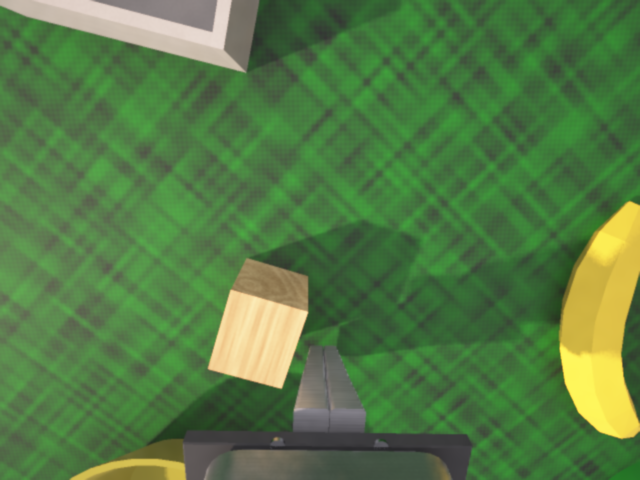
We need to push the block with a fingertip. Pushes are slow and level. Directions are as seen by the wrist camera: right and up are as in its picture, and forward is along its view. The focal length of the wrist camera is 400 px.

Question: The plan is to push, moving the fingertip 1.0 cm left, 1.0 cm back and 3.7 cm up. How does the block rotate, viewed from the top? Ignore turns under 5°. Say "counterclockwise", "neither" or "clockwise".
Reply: counterclockwise

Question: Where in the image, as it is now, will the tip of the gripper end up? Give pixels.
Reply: (300, 285)

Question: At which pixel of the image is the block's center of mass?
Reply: (262, 318)

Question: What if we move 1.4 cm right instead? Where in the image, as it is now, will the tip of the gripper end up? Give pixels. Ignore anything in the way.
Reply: (352, 359)
